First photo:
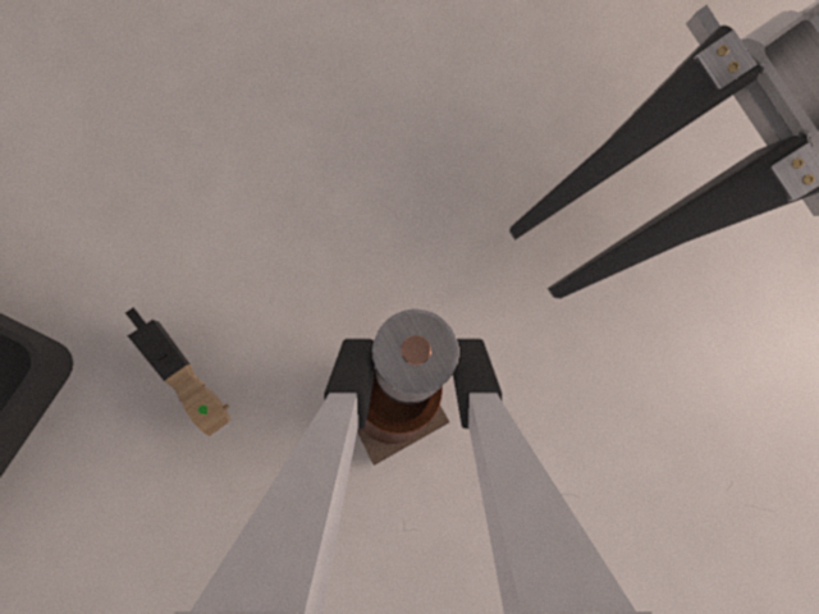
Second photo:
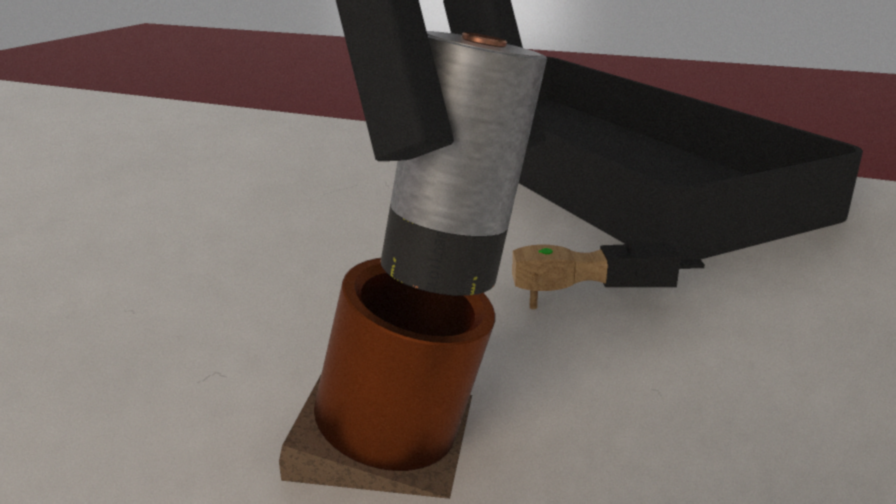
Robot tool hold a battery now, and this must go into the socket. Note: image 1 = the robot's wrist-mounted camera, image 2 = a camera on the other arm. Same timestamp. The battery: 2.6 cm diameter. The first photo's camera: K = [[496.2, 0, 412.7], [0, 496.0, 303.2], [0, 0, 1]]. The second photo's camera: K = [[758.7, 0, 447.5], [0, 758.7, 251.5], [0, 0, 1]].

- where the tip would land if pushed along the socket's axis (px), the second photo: (426, 310)

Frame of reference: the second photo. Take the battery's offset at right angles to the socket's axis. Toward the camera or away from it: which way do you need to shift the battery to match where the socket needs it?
Away

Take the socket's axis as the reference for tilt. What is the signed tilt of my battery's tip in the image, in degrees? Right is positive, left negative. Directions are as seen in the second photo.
5°

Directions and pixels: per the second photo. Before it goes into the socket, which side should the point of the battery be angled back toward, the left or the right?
It should be angled back toward the left.
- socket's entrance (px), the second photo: (420, 296)
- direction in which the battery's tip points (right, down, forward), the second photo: [-0.19, 0.92, 0.34]
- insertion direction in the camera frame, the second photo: [-0.25, 0.86, 0.44]
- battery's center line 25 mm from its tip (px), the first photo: (411, 362)
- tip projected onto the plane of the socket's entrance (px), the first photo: (406, 376)
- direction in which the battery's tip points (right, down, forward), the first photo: [-0.05, 0.25, 0.97]
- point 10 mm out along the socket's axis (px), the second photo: (430, 260)
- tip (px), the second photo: (438, 271)
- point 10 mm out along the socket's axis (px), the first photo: (400, 382)
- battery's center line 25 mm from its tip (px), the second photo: (459, 163)
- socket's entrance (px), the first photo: (398, 388)

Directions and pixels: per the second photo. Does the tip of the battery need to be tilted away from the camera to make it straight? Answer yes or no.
yes

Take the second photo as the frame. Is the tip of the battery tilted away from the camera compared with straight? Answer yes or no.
no
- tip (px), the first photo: (408, 370)

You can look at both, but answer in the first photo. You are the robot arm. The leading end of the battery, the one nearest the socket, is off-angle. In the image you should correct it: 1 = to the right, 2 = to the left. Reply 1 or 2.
2

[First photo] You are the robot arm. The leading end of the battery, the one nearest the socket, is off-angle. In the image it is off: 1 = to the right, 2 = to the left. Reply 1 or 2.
1

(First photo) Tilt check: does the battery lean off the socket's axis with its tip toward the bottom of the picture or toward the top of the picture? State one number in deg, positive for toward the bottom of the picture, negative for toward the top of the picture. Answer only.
-7

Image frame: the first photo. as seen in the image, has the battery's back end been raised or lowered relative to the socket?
it's been lowered.
